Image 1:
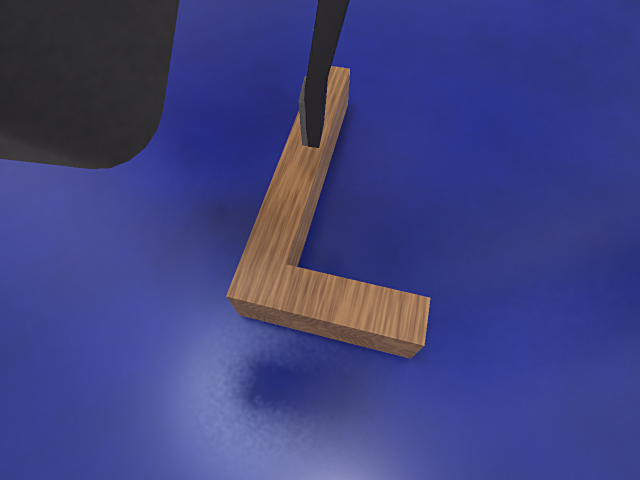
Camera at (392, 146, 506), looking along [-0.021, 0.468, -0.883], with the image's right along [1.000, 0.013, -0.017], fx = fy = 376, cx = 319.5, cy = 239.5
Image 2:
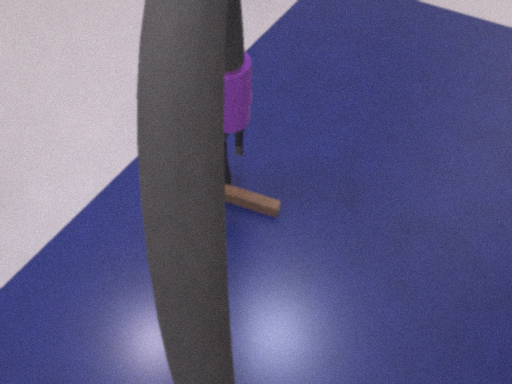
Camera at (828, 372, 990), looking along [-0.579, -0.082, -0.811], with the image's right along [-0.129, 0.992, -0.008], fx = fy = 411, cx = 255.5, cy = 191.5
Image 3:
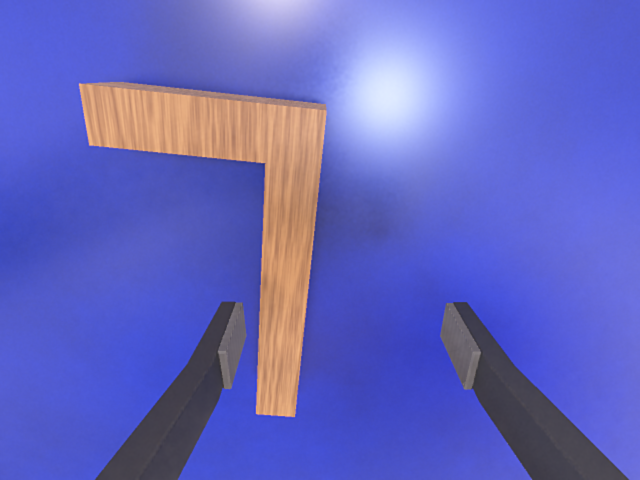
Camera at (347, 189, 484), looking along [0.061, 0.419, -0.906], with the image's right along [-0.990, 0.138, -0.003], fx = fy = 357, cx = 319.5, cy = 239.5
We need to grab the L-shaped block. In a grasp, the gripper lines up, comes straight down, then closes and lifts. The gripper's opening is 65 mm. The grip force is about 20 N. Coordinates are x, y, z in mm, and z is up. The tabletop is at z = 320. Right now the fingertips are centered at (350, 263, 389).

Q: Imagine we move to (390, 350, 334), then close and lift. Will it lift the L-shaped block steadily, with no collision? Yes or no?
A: Yes
